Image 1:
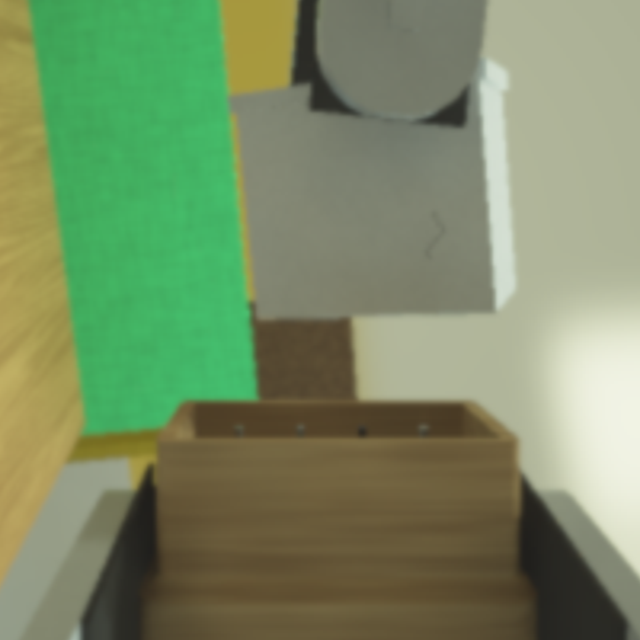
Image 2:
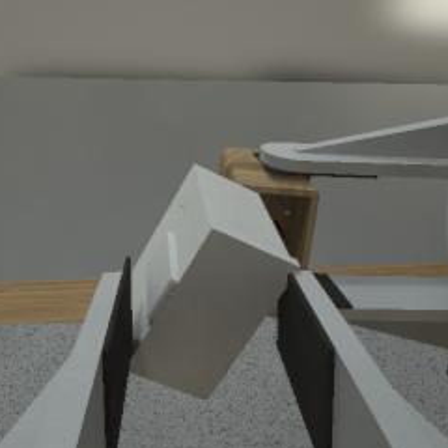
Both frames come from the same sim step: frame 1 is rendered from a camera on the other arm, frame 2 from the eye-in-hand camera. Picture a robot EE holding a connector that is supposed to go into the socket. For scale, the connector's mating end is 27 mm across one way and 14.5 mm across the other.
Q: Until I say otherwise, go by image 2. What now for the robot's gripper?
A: Swing the connector's back end 2° to the left and 7° nearer to the camera, pivoting on its leading end. Twist it 23° anticlockwise, as seen from its back end. Shift the connector 15 mm to the right and 13 mm further from the camera. Then push it straight in.
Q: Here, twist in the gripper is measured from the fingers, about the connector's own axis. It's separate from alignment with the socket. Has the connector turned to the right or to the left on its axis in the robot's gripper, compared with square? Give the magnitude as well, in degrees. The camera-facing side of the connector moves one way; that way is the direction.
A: right, 29°
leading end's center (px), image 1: [387, 305]
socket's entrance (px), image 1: [332, 418]
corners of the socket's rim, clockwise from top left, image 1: [195, 402], [462, 402], [500, 437], [175, 437]
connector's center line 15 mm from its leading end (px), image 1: [376, 176]
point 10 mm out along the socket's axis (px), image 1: [333, 311]
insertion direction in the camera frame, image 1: [0.00, 1.00, 0.01]
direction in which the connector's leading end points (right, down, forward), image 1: [0.10, 0.99, 0.09]
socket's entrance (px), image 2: [270, 251]
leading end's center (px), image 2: [193, 232]
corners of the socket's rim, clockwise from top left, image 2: [244, 191], [312, 197], [294, 308], [230, 302]
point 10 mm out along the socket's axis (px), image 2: [279, 274]
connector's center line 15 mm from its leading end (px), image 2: [201, 277]
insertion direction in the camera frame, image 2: [0.02, -0.23, 0.97]
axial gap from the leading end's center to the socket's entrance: 9 mm
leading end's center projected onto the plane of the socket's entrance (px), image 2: [192, 214]
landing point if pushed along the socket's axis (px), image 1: [387, 384]
